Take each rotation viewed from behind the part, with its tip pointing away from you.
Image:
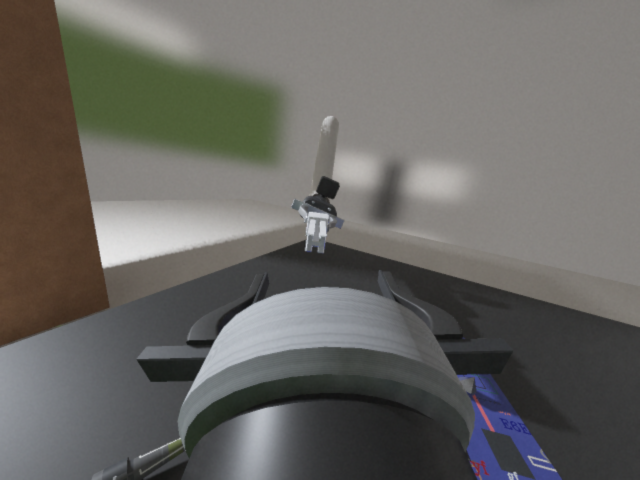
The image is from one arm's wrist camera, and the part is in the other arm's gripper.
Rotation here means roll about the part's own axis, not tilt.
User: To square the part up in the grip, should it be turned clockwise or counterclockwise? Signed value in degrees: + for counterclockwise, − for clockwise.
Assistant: 15
